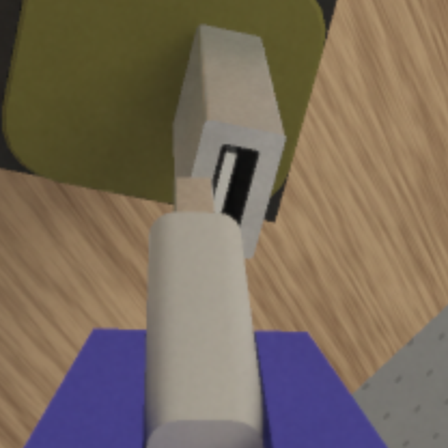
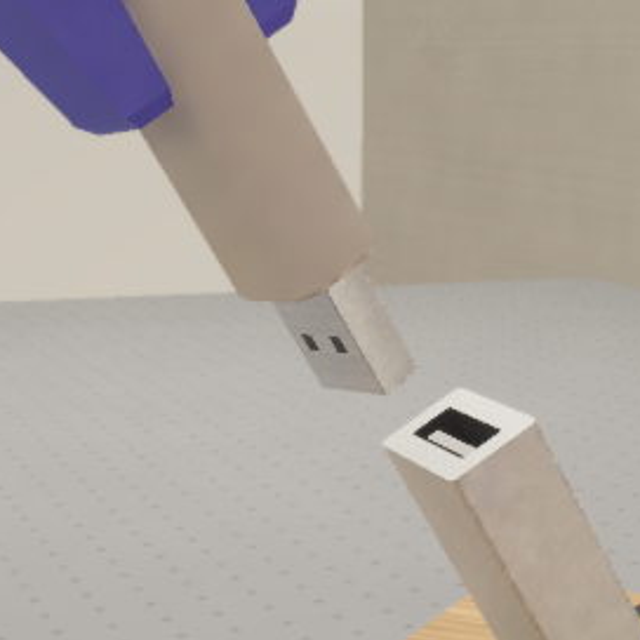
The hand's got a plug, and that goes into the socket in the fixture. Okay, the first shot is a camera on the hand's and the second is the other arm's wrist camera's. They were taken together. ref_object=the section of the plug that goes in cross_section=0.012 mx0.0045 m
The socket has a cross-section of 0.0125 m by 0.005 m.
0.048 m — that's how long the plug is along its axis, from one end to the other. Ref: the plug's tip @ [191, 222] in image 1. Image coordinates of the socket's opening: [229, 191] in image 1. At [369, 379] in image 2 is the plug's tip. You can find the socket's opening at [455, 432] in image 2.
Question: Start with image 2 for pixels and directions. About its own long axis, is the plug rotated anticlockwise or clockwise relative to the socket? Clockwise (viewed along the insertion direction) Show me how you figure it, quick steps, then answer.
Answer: Across its tip, its midline runs from [353, 393] to [386, 365]
Matched to the socket, that would run from [351, 392] to [388, 366]
So it's rolled about 11° anticlockwise
=> Anticlockwise
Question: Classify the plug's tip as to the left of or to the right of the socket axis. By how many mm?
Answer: 4.8 mm left
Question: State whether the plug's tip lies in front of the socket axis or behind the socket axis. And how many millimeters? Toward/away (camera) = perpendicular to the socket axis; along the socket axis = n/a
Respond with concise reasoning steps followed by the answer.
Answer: Image 2: tip at [369, 379], socket at [455, 432]
Image 1: tip at [191, 222], socket at [229, 191]
Let g be the gap along the axis, d the offset away from image 2's camera, and s the offset to the right in image 2
s ≈ -4.8 mm
In image 2 it looks 8.4 mm out along the axis: 0.92 g + 0.39 d + 0.01 s = 8.4
In image 1 it looks 3.2 mm out along the axis: 0.43 g - 0.75 d + 0.51 s = 3.2
Solving: g = 10.0 mm, d = -1.8 mm
=> 1.8 mm in front
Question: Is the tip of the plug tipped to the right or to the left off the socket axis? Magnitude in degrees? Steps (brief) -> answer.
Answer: Tip at [369, 379]
30 mm back along its center line: [207, 98]
If it were straight, that would be at [207, 98]
The difference has a component of 0.0 px to the left
At about 11.42 px/mm, that's 0.0 / 11.42 = 0.0 mm
Its rear end leans asin(0.0 / 30) = 0° that way
=> 0 degrees
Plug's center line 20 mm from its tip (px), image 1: [195, 310]
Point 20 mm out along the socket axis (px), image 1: [238, 268]
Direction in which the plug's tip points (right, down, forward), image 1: [-0.04, -0.33, 0.94]
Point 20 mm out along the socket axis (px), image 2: [360, 260]
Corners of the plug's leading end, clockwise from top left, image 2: [322, 389], [354, 362], [420, 369], [386, 397]
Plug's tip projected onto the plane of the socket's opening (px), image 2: [417, 462]
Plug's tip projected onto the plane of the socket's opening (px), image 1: [189, 187]
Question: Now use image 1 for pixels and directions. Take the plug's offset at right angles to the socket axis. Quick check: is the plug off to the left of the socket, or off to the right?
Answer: It's off to the left.
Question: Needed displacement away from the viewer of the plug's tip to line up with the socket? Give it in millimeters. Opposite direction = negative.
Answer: 1.0
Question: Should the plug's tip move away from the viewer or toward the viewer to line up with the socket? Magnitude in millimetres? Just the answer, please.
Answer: 1.0 mm away
